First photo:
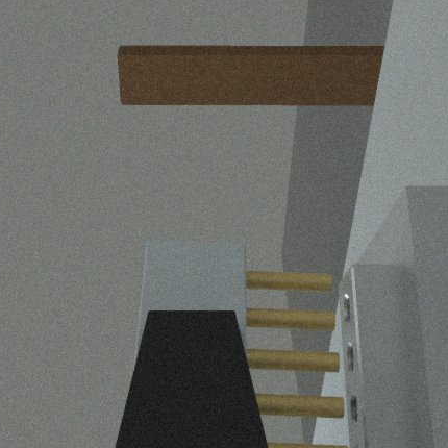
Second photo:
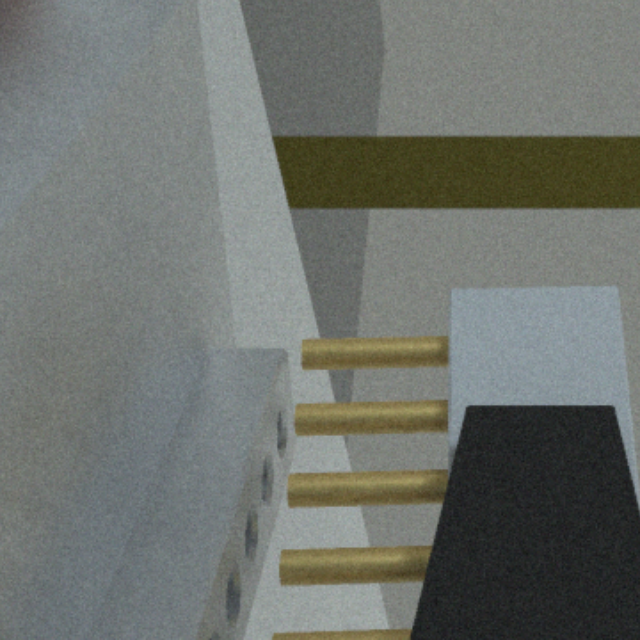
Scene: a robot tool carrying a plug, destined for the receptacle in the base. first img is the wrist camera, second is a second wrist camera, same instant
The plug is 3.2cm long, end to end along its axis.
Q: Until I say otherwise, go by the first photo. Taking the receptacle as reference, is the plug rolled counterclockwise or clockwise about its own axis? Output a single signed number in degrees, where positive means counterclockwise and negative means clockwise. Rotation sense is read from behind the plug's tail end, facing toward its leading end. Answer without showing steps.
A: +21
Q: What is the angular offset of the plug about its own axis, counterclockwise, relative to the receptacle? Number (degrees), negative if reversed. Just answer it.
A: +21
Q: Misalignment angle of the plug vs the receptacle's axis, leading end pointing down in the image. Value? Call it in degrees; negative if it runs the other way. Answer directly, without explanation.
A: +2
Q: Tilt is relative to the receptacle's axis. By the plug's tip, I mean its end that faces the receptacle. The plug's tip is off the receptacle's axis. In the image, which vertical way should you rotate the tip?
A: Up
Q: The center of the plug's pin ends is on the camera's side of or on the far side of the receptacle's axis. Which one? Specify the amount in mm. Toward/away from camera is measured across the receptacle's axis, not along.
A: Far side, 1 mm
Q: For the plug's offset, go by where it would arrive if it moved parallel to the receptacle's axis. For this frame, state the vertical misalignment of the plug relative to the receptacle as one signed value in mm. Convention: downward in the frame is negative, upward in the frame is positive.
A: +7 mm
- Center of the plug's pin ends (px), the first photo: (338, 362)
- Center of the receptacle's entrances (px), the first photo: (354, 409)
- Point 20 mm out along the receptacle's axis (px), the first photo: (227, 408)
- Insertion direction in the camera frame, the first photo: [1.00, 0.00, 0.00]
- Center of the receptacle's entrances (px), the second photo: (251, 535)
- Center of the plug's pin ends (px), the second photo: (289, 490)
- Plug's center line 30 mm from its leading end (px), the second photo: (607, 481)
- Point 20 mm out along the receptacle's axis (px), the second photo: (476, 535)
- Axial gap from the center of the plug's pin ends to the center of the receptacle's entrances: 2 mm
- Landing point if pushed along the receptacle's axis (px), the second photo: (267, 490)
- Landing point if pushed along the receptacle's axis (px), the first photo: (351, 362)
